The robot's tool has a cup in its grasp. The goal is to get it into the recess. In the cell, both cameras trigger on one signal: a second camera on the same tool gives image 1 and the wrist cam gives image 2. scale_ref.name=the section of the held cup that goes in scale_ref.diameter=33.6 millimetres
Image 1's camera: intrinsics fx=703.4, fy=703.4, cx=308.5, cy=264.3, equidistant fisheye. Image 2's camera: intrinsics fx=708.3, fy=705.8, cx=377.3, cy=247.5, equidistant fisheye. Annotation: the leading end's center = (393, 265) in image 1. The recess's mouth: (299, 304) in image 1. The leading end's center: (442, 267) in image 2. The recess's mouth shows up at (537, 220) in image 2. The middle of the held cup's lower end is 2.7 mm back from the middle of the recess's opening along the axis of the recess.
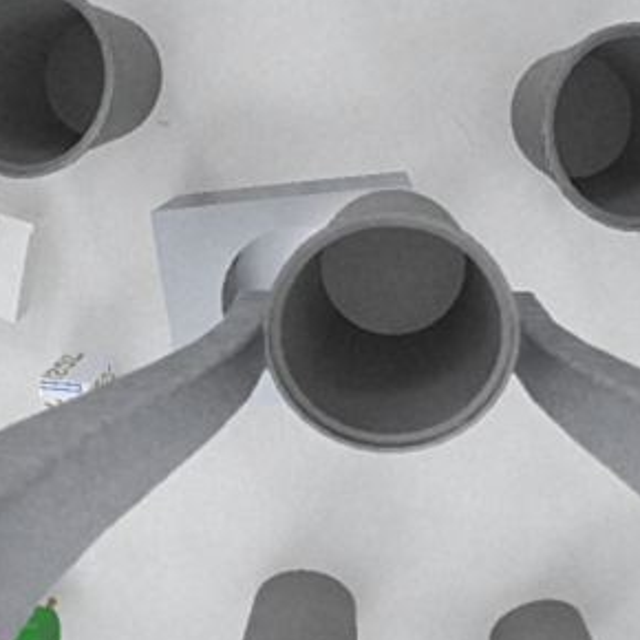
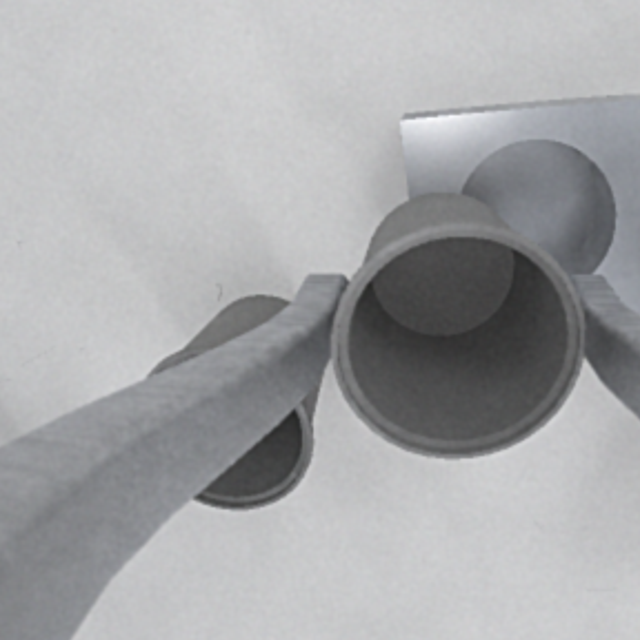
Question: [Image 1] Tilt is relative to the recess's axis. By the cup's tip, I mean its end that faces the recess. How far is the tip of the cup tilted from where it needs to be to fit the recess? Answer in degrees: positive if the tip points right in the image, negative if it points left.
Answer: +3°
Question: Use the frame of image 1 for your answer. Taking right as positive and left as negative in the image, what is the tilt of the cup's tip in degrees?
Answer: 3°
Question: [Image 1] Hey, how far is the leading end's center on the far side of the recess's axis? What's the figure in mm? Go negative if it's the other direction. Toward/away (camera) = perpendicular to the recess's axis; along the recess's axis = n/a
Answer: -11.6
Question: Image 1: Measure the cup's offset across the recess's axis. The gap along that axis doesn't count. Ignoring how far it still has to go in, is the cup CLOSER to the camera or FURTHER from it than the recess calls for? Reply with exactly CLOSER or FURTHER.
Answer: CLOSER
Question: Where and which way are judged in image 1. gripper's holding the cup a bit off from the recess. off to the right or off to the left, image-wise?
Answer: to the right
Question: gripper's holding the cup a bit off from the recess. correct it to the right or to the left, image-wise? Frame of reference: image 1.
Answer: to the left
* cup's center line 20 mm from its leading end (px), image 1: (392, 291)
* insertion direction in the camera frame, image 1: [0.07, -0.25, 0.96]
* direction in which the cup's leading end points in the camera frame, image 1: [0.12, -0.25, 0.96]
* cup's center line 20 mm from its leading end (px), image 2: (448, 296)
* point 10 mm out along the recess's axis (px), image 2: (544, 231)
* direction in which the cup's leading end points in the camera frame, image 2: [0.02, -0.25, 0.97]
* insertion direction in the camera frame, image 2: [0.07, -0.25, 0.96]
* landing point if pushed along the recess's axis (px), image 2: (442, 263)
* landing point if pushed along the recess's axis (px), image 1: (392, 262)
